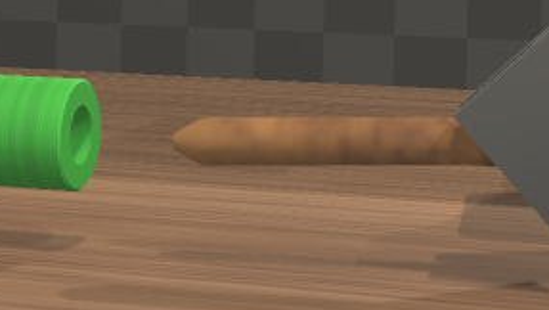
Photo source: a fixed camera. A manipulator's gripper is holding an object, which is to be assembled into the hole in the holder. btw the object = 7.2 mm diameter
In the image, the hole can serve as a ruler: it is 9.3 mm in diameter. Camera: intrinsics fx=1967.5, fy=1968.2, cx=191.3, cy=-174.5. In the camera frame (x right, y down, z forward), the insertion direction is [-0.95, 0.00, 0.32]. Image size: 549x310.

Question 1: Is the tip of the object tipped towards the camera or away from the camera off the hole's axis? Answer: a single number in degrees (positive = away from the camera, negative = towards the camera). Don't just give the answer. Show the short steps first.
If it were straight, the object would be seen about 71° from end-on
It's seen about 79° from end-on
Its rear end leans 79 - 71 = 8° away from the camera, so its tip points towards the camera
So: -8
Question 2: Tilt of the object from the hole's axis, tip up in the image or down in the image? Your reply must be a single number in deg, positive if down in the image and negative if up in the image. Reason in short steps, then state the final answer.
Tip at (174, 141)
30 mm back along its center line: (367, 141)
If it were straight, that would be at (362, 152)
The difference has a component of 11.4 px up in the image
At about 6.68 px/mm, that's 11.4 / 6.68 = 1.7 mm
Its rear end leans asin(1.7 / 30) = 3° that way, so its tip points down in the image
So: +3
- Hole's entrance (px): (81, 135)
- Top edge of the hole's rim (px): (83, 105)
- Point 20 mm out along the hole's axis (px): (200, 142)
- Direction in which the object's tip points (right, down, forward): [-0.98, 0.03, 0.18]
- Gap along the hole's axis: 16.3 mm
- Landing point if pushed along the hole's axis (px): (77, 135)
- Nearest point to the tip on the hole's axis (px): (177, 140)
